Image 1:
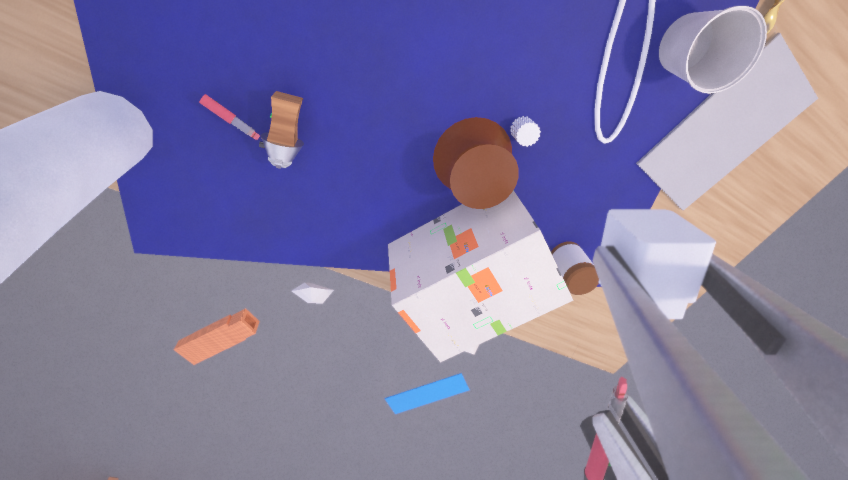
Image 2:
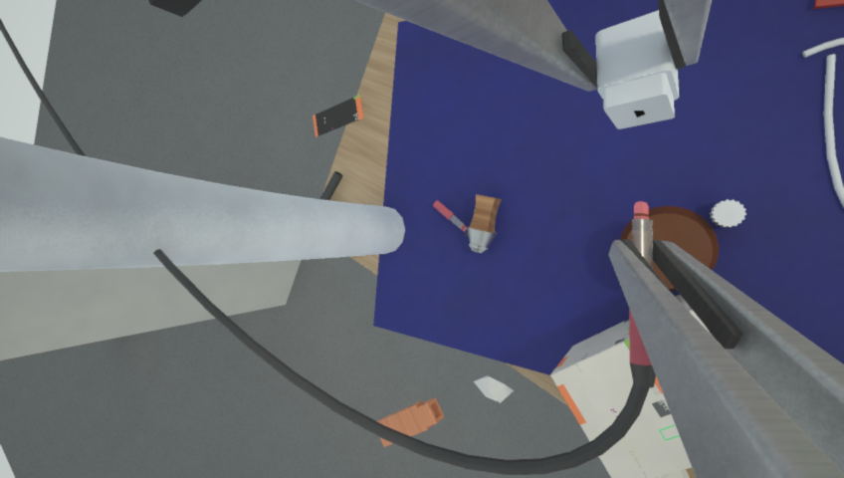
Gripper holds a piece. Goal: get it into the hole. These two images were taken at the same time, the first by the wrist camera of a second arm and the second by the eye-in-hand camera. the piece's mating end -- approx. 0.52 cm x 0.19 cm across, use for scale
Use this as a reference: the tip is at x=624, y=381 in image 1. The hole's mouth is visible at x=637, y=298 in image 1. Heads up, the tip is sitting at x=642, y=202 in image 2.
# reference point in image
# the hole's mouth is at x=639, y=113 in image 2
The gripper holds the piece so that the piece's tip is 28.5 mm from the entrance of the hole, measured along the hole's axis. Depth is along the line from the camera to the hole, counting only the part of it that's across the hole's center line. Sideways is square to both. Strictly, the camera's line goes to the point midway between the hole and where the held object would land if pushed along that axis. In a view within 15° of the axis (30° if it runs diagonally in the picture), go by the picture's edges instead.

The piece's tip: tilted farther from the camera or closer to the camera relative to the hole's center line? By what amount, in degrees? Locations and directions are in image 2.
0°
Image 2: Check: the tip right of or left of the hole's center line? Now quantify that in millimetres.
left, 1 mm
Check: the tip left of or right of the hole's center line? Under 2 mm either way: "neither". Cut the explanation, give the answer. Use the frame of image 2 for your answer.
neither
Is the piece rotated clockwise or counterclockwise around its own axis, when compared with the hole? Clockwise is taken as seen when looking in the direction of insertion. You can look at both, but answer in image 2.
counterclockwise
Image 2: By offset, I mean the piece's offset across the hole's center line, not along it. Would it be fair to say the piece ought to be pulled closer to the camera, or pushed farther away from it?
pushed
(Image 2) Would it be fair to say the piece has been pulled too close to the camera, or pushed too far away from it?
pulled
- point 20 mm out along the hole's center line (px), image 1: x=623, y=350
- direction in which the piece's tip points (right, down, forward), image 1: [0.04, -0.90, -0.43]
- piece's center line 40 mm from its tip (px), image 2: x=643, y=343
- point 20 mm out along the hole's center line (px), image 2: x=643, y=177
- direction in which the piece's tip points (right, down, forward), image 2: [0.04, -0.99, 0.10]
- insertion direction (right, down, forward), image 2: [0.01, -0.99, 0.11]
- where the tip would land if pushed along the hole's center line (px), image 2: x=637, y=108
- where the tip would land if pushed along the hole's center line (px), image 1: x=645, y=307
